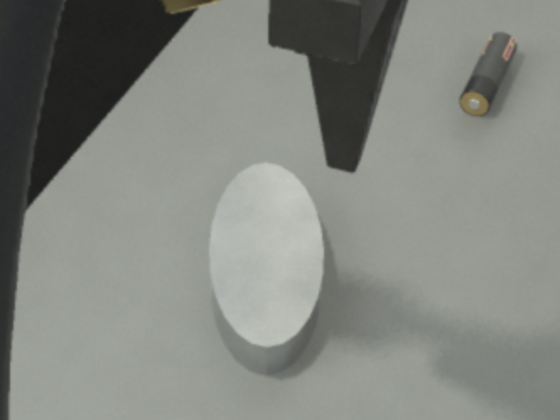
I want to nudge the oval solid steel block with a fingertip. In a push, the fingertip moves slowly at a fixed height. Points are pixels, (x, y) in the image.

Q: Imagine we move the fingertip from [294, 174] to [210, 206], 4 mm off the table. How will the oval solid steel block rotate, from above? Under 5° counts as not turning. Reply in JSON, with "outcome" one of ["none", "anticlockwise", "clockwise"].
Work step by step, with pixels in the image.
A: In the image, it goes mostly left.
The center of mass is at [266, 263]. Projected to the push's height, it's at [265, 272].
The push's line passes above the center of mass.
Pushing left, above the center of mass, turns it counterclockwise.
Answer: {"outcome": "anticlockwise"}
